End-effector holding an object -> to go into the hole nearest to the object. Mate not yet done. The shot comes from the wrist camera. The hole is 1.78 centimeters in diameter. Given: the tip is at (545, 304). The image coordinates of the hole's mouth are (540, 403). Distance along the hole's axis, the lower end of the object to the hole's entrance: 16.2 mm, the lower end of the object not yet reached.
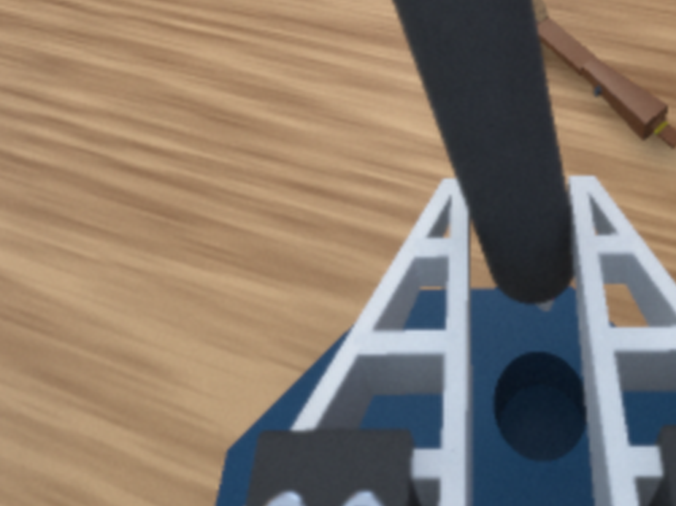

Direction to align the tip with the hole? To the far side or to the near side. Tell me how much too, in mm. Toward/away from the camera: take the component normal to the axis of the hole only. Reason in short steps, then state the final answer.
Tip at (545, 304), hole at (540, 403)
Gap along the axis ≈ 16.2 mm
Pushed straight in, it lands at (546, 338)
Its miss has a component of 65.5 px to the far side
Scale that way ≈ 5.84 px/mm
Offset = 65.5 / 5.84 = 11.2 mm
Final answer: near side, 11.2 mm
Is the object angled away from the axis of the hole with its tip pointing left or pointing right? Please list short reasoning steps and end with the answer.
Tip at (545, 304)
50 mm back along its center line: (506, 160)
If it were straight, that would be at (541, 158)
The difference has a component of 34.9 px left
At about 7.0 px/mm, that's 34.9 / 7.0 = 5.0 mm
Its upper end leans asin(5.0 / 50) = 6° that way, so its tip points right
Final answer: right
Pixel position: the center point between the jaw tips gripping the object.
(518, 185)
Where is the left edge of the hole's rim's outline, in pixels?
(493, 402)
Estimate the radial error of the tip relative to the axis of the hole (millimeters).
11.3 mm
